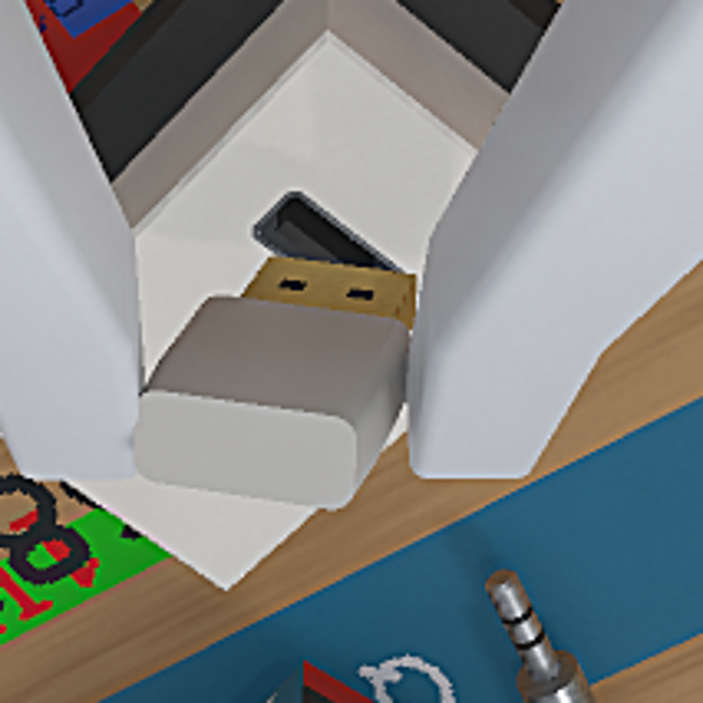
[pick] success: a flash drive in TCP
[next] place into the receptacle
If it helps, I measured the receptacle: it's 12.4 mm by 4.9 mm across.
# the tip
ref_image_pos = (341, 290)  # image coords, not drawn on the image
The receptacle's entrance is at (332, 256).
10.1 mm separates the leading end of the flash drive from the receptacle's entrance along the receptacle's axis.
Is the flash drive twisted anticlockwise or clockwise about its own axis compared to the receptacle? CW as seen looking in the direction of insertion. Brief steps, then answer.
Across its tip, its midline runs from (267, 280) to (416, 300)
Matched to the receptacle, that would run from (286, 237) to (396, 343)
So it's rolled about 39° anticlockwise
Final answer: Anticlockwise

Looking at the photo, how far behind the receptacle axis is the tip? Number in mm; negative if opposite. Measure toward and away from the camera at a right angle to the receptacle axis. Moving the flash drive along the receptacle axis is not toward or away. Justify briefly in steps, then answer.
Tip at (341, 290), receptacle at (332, 256)
Gap along the axis ≈ 10.1 mm
Pushed straight in, it lands at (345, 224)
Its miss has a component of 33.1 px toward the viewer
Scale that way ≈ 10.44 px/mm
Offset = 33.1 / 10.44 = 3.2 mm
Final answer: -3.2

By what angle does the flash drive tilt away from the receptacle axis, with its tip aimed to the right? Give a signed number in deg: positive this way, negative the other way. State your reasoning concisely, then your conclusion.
Tip at (341, 290)
20 mm back along its center line: (279, 391)
If it were straight, that would be at (333, 440)
The difference has a component of 57.0 px to the left
At about 14.15 px/mm, that's 57.0 / 14.15 = 4.0 mm
Its rear end leans asin(4.0 / 20) = 12° that way, so its tip points to the right
Final answer: 12

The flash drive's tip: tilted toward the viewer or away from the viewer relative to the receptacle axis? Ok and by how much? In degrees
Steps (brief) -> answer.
Tip at (341, 290)
20 mm back along its center line: (279, 391)
If it were straight, that would be at (333, 440)
The difference has a component of 39.7 px toward the viewer
At about 11.53 px/mm, that's 39.7 / 11.53 = 3.4 mm
Its rear end leans asin(3.4 / 20) = 10° that way, so its tip points away from the viewer
Final answer: Away, 10 deg

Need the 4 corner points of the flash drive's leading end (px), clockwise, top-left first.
(268, 253), (418, 273), (414, 327), (266, 306)

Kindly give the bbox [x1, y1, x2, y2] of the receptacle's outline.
[255, 193, 408, 318]

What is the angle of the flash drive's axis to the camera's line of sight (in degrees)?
25 deg

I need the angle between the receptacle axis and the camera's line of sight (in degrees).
31 deg

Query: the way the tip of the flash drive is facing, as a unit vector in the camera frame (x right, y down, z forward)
[0.23, -0.39, 0.89]

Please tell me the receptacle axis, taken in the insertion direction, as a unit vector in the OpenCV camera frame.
[0.04, -0.56, 0.83]

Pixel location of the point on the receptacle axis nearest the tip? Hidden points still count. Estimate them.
(328, 323)
